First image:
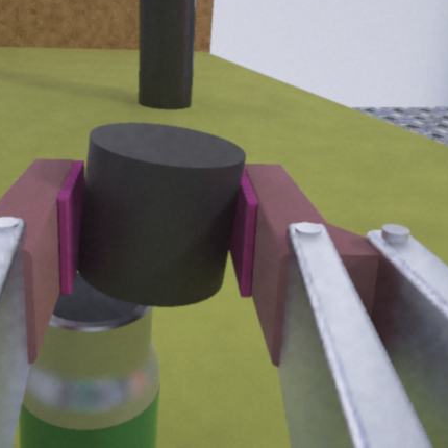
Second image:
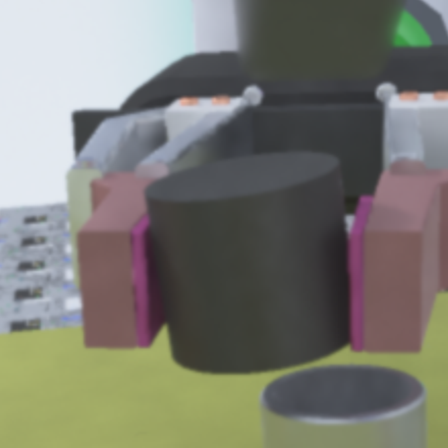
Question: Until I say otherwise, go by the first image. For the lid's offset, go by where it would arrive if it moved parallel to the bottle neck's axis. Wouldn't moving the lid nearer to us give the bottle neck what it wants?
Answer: No
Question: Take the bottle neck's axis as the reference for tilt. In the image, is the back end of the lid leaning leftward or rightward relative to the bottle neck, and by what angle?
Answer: Rightward, 5°
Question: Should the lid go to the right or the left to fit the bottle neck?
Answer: It should go to the left.
